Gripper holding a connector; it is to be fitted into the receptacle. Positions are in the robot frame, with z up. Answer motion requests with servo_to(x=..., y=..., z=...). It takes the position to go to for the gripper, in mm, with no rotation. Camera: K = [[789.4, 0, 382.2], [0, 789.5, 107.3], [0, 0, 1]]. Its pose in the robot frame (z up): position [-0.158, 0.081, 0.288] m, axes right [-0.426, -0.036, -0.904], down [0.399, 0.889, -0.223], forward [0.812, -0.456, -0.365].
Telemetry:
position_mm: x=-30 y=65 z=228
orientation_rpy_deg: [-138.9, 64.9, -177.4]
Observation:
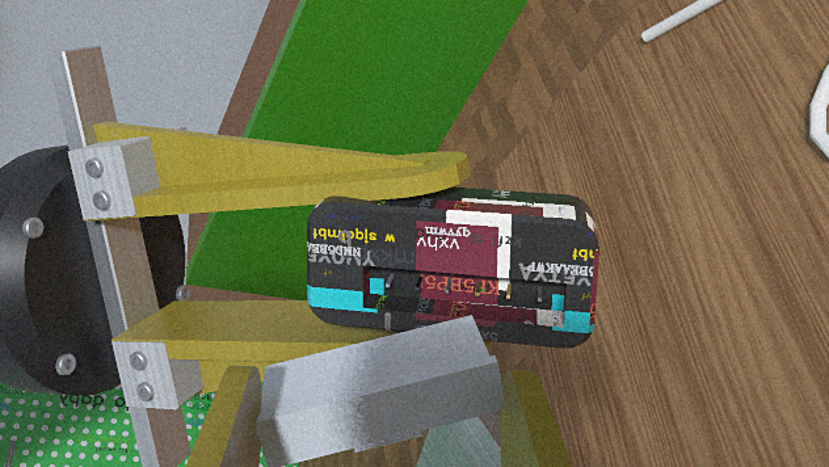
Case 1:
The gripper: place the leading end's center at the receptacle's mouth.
servo_to(x=-34, y=52, z=212)
